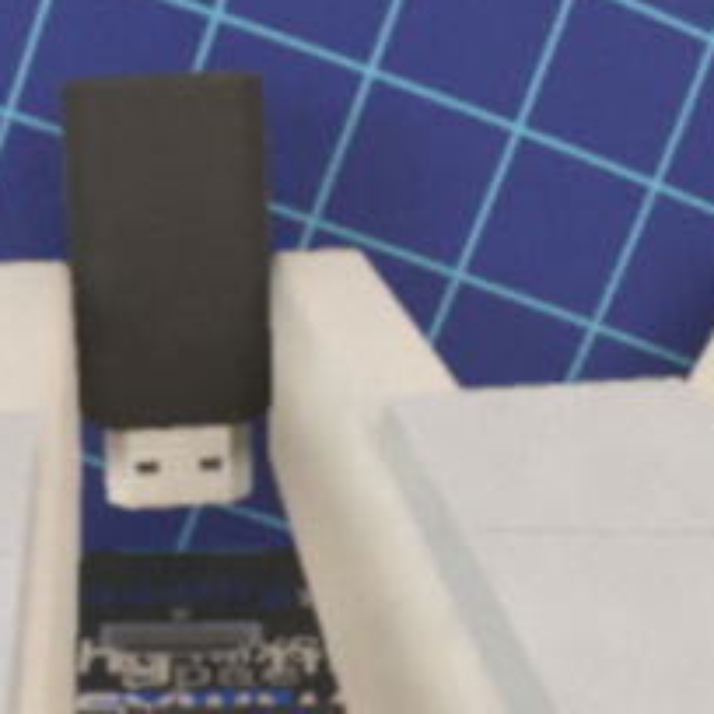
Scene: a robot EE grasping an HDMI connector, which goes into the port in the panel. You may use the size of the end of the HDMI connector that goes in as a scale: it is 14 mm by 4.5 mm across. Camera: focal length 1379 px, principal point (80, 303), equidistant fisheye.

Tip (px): (179, 497)
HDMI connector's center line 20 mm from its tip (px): (171, 301)
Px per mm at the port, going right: 10.2
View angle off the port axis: 59 deg
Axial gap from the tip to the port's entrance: 0.0124 m
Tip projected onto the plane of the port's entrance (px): (181, 607)

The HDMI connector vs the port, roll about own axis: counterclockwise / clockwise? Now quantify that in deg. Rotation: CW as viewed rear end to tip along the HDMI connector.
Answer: 4 deg counterclockwise

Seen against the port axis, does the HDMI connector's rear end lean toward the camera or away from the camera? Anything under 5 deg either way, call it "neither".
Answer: neither

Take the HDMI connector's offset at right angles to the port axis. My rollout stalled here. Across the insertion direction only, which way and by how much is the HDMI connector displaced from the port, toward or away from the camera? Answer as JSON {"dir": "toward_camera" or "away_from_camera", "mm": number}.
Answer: {"dir": "away_from_camera", "mm": 6.7}

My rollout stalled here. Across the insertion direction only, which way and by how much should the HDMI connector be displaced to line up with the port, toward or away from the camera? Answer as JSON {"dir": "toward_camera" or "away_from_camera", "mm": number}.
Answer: {"dir": "toward_camera", "mm": 6.7}
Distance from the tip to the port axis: 0.0067 m
